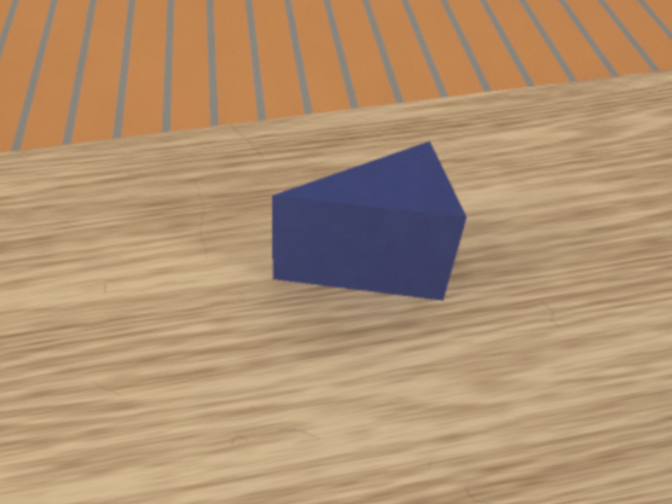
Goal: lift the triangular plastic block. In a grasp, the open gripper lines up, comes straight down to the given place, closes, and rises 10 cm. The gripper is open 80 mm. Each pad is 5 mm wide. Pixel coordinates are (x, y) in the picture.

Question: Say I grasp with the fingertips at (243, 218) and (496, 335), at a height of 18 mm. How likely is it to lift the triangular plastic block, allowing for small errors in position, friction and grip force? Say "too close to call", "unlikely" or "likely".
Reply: likely
